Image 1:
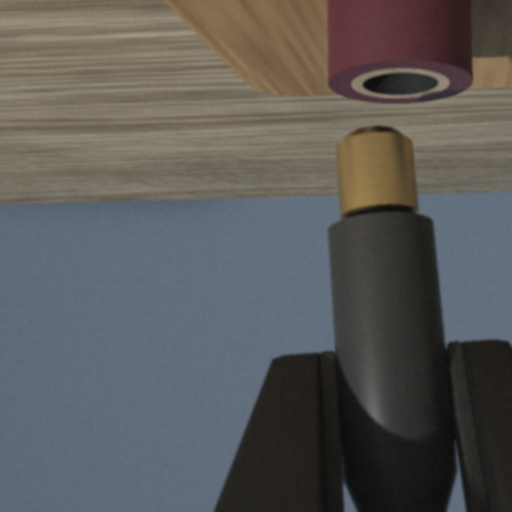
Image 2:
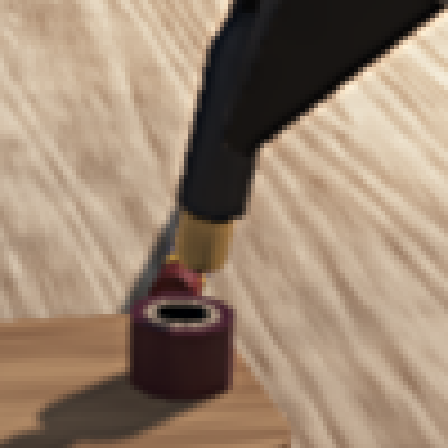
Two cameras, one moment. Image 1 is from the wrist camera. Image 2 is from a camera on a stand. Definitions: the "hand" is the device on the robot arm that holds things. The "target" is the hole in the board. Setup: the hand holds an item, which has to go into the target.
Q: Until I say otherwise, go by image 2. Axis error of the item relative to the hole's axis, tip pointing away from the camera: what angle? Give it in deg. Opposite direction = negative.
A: 2
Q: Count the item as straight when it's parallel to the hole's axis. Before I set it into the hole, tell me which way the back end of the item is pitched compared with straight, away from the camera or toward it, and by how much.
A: Toward the camera by 2°
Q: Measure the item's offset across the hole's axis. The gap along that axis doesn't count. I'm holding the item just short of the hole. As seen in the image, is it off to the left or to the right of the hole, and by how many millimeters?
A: To the right, 3.0 mm
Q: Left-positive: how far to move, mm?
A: 3.0 mm
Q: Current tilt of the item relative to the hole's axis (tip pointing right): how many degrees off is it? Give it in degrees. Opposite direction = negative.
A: -9
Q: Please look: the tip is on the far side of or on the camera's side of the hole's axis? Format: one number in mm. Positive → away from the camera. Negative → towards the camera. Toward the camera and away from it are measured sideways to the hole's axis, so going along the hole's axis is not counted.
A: 4.8
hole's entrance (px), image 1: (400, 84)
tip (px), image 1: (373, 136)
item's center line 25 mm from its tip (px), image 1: (386, 302)
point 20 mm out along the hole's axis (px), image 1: (402, 212)
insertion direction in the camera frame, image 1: [-0.02, -1.00, 0.08]
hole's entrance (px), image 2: (182, 313)
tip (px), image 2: (198, 265)
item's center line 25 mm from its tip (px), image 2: (221, 156)
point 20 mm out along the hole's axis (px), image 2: (185, 223)
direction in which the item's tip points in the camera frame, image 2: [-0.16, 0.94, 0.30]
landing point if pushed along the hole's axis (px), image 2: (197, 305)
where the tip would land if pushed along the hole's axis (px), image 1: (372, 77)
